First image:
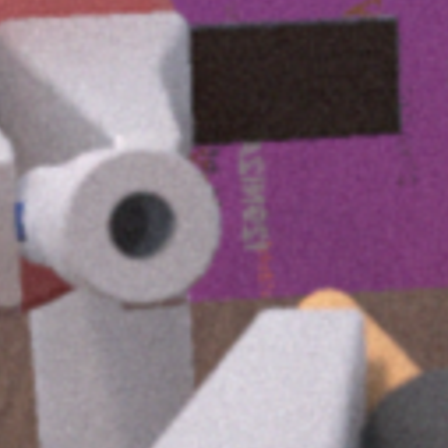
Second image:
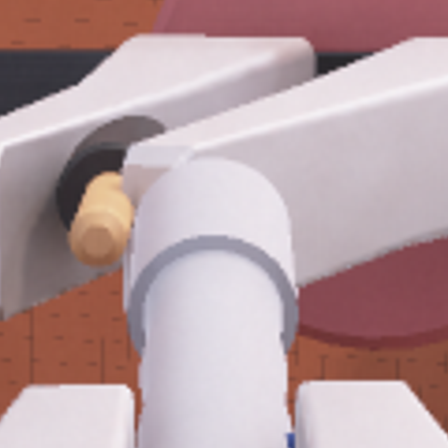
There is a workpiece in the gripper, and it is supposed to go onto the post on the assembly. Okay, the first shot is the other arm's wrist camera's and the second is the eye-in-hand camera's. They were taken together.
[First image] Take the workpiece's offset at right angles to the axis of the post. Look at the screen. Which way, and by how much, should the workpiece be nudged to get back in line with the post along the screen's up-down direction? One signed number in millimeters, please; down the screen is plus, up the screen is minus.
+3.3 mm
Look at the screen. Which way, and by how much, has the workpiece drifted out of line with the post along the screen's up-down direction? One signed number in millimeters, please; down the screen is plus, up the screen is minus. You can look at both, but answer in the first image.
-3.3 mm
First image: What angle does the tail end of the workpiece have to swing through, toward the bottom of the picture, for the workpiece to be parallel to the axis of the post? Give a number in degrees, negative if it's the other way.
-12
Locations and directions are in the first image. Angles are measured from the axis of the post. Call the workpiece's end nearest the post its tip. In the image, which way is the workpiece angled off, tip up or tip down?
Tip up
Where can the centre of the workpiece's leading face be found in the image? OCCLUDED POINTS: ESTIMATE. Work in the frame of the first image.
(142, 225)
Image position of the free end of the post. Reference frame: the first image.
(323, 321)
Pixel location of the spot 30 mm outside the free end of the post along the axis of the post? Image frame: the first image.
(241, 228)
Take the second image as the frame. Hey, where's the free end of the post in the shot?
(97, 240)
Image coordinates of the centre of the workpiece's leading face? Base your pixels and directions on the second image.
(211, 231)
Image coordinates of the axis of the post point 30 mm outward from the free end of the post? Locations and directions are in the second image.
(80, 296)
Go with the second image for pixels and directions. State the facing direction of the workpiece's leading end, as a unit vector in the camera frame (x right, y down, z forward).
[-0.02, -0.31, 0.95]
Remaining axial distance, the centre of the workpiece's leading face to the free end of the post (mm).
19.3 mm
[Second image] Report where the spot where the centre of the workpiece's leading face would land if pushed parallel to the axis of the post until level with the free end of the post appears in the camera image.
(211, 201)
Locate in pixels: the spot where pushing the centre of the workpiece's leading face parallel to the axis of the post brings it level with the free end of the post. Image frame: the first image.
(185, 286)
